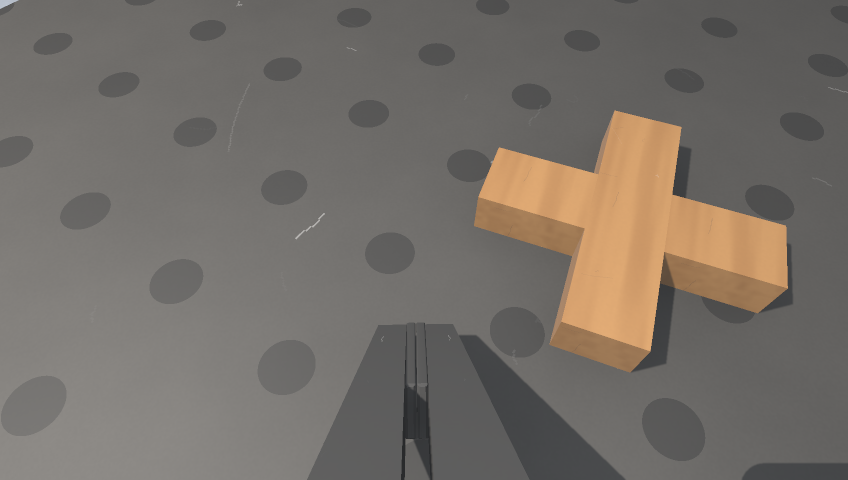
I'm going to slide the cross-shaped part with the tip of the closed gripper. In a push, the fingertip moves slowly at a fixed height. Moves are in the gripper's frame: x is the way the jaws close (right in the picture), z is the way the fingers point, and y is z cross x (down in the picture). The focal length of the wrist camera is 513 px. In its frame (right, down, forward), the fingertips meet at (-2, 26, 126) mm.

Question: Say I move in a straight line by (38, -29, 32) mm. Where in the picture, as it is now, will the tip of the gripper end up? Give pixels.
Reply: (544, 205)

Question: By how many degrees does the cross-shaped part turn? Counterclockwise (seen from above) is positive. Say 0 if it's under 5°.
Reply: -12
